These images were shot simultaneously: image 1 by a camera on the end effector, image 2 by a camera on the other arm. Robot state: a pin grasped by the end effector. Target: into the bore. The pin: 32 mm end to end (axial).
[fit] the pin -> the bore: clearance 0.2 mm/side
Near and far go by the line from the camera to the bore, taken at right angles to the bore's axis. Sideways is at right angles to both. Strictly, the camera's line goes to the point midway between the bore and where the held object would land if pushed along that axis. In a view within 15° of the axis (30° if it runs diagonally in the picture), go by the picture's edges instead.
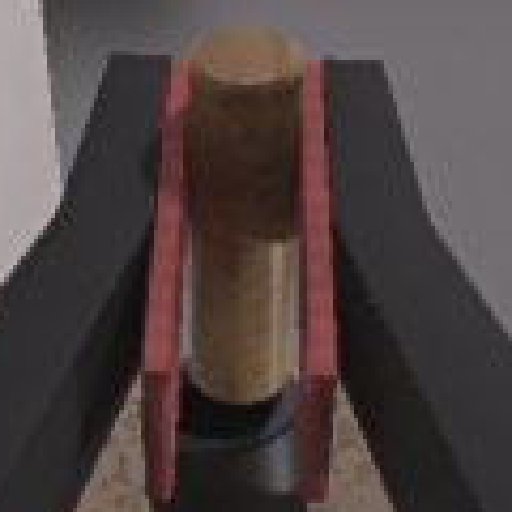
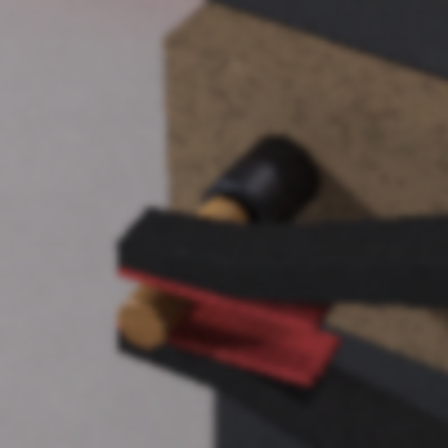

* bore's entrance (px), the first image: (219, 398)
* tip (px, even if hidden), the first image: (238, 369)
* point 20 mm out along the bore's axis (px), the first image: (200, 195)
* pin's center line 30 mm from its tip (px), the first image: (245, 72)
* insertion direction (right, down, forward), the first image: [0.08, 0.87, 0.48]
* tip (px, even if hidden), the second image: (225, 220)
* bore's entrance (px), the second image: (235, 219)
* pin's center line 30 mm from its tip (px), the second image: (144, 320)
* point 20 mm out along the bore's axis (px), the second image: (167, 287)
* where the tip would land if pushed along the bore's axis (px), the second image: (235, 211)
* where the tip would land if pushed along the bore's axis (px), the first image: (241, 398)

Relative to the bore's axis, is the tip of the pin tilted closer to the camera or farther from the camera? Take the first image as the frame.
farther

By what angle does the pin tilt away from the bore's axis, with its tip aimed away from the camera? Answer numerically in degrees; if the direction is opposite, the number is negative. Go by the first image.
+8.7

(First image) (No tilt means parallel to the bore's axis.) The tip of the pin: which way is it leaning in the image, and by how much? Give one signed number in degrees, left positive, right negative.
4.2°

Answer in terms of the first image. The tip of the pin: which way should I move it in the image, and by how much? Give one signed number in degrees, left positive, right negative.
-4.2°

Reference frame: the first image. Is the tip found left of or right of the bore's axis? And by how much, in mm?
right, 1.8 mm

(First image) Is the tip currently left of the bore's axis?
no

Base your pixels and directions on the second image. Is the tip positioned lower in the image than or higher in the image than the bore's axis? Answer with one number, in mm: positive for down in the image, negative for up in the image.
-1.0
